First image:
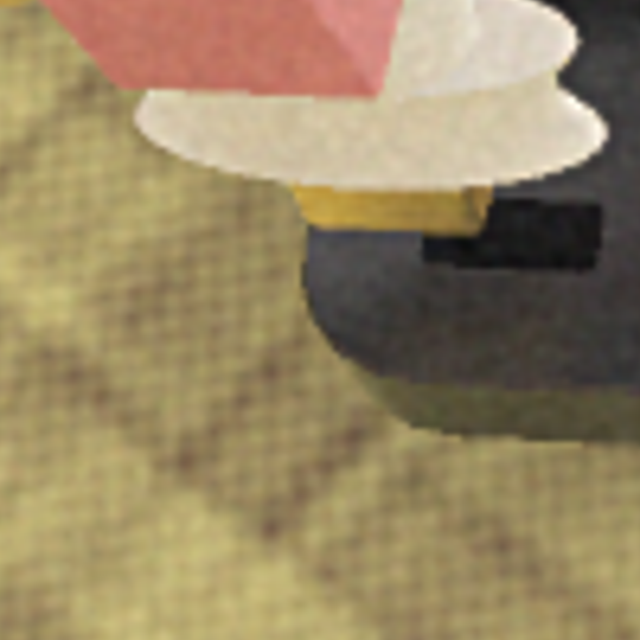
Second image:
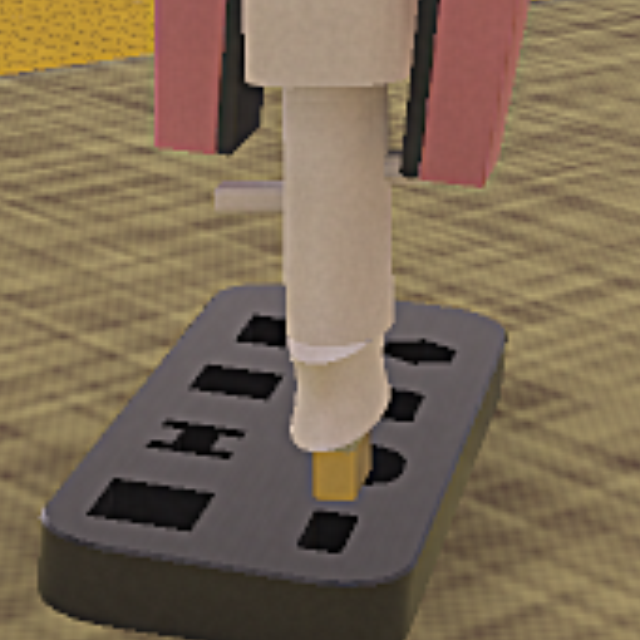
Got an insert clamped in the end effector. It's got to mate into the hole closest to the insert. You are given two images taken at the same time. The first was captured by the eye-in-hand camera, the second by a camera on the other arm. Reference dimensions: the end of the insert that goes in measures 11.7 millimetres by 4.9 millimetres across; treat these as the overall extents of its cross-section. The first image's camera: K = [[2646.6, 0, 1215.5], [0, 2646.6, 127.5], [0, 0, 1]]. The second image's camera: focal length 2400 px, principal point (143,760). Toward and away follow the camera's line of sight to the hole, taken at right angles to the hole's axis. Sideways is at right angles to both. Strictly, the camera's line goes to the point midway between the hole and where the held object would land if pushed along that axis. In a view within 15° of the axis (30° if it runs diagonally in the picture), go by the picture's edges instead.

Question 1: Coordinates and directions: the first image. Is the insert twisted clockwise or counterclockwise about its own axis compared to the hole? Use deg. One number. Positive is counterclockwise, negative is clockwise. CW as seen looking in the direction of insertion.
0
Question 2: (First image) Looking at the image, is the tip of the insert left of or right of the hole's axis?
Left
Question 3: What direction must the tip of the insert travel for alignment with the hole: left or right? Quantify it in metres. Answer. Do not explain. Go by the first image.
Right, 0.005 m
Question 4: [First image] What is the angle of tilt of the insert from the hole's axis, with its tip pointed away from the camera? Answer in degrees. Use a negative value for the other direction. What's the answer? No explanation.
-5
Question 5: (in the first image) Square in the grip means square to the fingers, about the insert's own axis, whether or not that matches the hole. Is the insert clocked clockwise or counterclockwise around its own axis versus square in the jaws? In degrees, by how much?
0°
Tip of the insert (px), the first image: (402,200)
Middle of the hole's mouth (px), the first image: (513,234)
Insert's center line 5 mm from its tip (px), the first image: (384,157)
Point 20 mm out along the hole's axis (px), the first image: (438,92)
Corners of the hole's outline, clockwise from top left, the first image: (432,194), (608,203), (595,274), (417,265)
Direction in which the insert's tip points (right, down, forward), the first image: [-0.02, 0.58, 0.82]
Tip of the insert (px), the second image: (342,483)
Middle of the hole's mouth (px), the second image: (327,531)
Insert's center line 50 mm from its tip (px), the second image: (334,30)
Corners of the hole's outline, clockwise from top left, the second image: (315,509), (359,516), (341,554), (294,547)
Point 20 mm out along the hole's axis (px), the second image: (344,368)
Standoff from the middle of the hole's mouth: 0.008 m
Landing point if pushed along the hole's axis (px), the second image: (335,550)
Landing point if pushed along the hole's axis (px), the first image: (434,254)
